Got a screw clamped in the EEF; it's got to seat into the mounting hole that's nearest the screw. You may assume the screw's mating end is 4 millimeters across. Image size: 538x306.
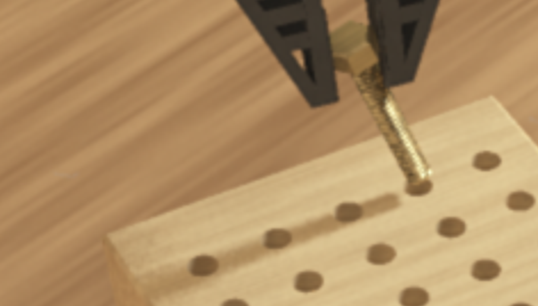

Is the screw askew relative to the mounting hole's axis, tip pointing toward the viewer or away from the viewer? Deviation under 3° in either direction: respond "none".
Away
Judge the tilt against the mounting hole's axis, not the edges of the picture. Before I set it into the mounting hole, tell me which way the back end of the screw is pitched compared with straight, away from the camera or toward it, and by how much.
Toward the camera by 5°
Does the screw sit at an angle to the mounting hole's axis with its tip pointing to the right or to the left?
Right
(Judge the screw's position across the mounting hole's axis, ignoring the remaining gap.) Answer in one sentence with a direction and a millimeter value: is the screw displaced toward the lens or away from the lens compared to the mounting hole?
It is displaced 1 mm toward the lens.
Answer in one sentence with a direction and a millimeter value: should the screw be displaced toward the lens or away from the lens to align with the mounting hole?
It should be displaced 1 mm away from the lens.
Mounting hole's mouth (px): (417, 186)
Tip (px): (418, 174)
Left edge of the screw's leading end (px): (405, 177)
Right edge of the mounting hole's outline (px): (433, 185)
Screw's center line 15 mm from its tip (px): (381, 103)
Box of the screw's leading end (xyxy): [405, 164, 431, 184]
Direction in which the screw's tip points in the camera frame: [0.26, 0.55, 0.80]
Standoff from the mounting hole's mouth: 0.3 cm
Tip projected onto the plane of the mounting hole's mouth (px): (419, 189)
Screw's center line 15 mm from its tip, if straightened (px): (412, 91)
